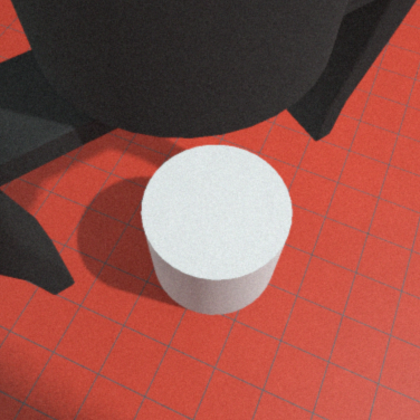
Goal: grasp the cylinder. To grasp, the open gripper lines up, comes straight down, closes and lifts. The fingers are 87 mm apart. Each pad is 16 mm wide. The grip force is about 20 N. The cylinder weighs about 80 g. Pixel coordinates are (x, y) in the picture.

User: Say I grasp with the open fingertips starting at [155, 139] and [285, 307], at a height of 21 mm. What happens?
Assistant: It's held firmly, and lifts cleanly.
